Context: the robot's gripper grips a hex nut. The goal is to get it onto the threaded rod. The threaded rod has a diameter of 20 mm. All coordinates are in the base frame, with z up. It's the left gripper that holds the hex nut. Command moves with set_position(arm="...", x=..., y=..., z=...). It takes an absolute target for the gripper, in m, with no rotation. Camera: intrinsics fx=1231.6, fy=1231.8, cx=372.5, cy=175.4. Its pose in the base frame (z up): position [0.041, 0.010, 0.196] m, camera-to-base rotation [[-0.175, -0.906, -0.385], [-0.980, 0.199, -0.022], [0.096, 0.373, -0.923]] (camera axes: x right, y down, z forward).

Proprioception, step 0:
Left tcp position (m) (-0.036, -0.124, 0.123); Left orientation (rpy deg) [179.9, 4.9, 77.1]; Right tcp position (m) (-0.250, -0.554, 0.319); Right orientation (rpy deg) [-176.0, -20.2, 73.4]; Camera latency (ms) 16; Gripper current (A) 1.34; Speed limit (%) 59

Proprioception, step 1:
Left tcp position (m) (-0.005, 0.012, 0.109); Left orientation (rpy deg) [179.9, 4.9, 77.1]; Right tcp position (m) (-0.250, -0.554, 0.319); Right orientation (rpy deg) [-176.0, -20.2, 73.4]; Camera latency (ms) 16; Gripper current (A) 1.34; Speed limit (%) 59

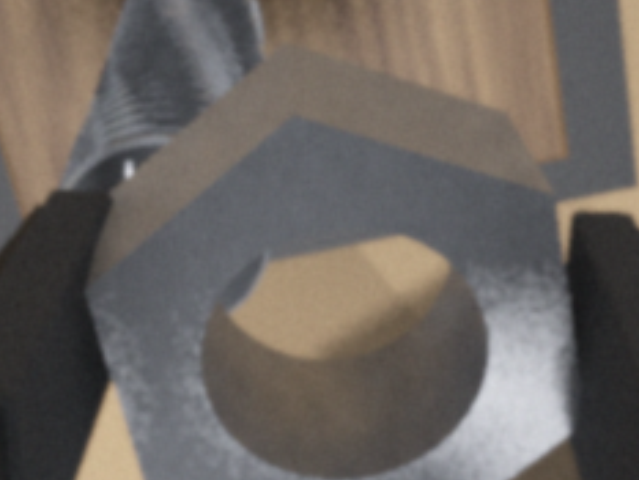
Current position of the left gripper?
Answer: (-0.005, 0.012, 0.109)
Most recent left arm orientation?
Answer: [179.9, 4.9, 77.1]
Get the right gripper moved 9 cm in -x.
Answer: set_position(arm="right", x=-0.340, y=-0.554, z=0.319)
